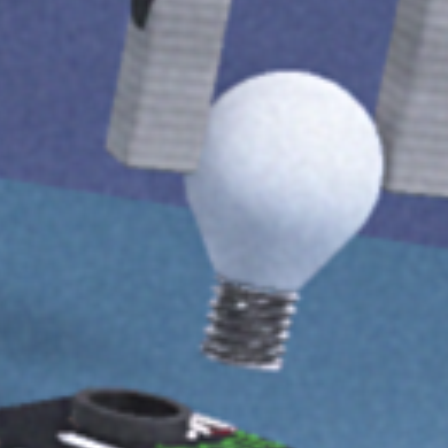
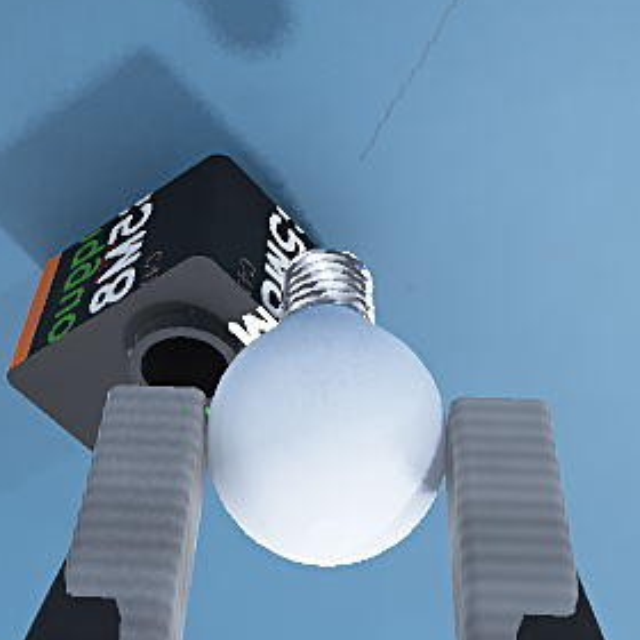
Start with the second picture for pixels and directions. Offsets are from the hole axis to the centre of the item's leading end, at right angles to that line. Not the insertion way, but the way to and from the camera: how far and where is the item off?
21.1 mm too close to the camera
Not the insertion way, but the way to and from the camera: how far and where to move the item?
21.1 mm farther from the camera
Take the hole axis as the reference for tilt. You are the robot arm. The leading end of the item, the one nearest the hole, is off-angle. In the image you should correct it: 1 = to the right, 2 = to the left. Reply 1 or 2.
1
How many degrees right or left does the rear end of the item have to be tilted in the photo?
2° left.
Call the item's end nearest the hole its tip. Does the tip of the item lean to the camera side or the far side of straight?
It leans to the far side, by 2°.
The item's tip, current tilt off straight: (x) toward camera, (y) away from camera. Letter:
y
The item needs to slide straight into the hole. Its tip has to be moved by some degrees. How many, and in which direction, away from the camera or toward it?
2 degrees, toward the camera.
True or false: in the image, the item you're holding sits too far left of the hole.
False
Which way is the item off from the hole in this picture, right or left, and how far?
Right, 17.5 mm
